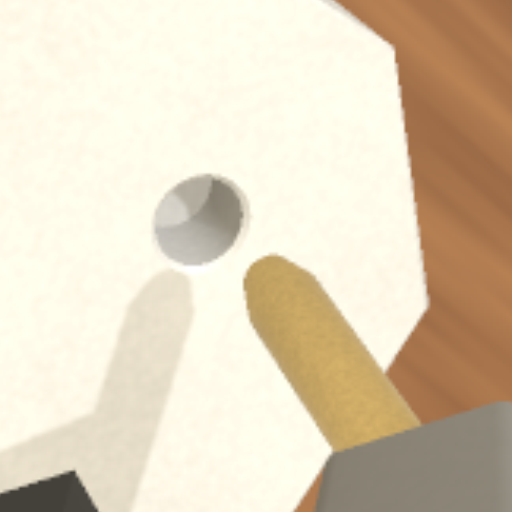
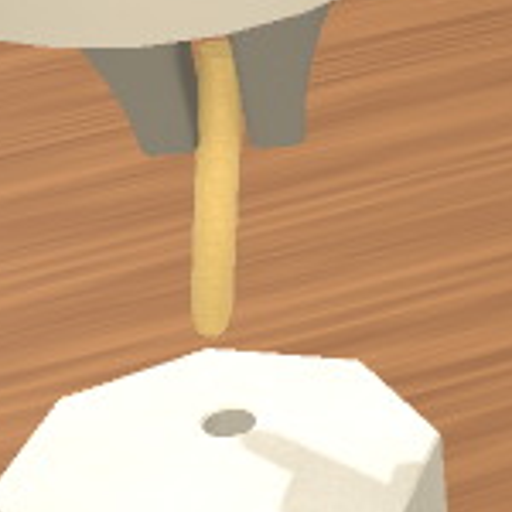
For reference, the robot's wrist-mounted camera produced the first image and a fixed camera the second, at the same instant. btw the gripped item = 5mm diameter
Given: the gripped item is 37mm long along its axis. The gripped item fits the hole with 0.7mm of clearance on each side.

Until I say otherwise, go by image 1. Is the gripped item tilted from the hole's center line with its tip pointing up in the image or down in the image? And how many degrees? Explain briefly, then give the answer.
Tip at (267, 278)
10 mm back along its center line: (327, 365)
If it were straight, that would be at (322, 345)
The difference has a component of 22.1 px down in the image
At about 15.48 px/mm, that's 22.1 / 15.48 = 1.4 mm
Its rear end leans asin(1.4 / 10) = 8° that way, so its tip points up in the image
Final answer: Up, 8°

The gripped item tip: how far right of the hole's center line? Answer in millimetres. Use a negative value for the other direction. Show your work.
Tip at (267, 278), hole at (201, 224)
Gap along the axis ≈ 12.4 mm
Pushed straight in, it lands at (208, 205)
Its miss has a component of 7.9 px right
Scale that way ≈ 13.8 px/mm
Offset = 7.9 / 13.8 = 0.6 mm
Final answer: +0.6

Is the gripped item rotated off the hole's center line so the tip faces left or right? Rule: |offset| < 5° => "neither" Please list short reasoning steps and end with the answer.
Tip at (267, 278)
10 mm back along its center line: (327, 365)
If it were straight, that would be at (322, 345)
The difference has a component of 5.8 px right
At about 15.76 px/mm, that's 5.8 / 15.76 = 0.4 mm
Its rear end leans asin(0.4 / 10) = 2° that way, so its tip points left
Final answer: neither

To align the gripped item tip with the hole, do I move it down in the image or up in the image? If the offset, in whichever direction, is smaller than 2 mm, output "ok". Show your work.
Tip at (267, 278), hole at (201, 224)
Gap along the axis ≈ 12.4 mm
Pushed straight in, it lands at (208, 205)
Its miss has a component of 17.3 px up in the image
Scale that way ≈ 13.49 px/mm
Offset = 17.3 / 13.49 = 1.3 mm
Final answer: ok
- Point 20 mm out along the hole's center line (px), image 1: (299, 349)
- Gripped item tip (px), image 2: (210, 328)
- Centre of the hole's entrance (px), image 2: (229, 420)
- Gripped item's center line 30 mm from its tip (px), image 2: (219, 105)
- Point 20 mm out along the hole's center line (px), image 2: (211, 277)
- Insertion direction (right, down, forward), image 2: [0.05, 0.90, 0.44]
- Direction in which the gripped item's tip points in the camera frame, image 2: [-0.10, 0.89, 0.45]
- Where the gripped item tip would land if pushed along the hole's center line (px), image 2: (222, 416)
